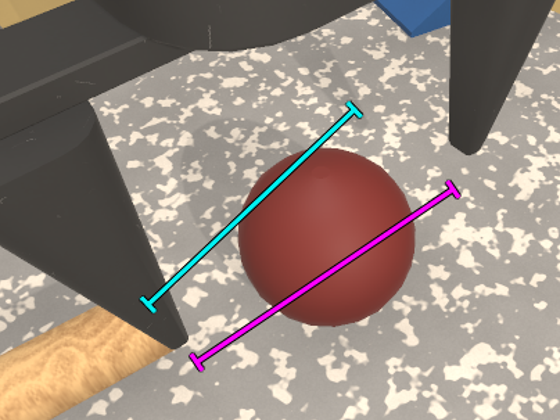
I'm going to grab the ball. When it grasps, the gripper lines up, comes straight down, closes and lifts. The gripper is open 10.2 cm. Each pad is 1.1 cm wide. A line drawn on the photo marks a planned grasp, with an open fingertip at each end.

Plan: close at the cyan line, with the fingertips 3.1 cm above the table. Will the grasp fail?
Yes
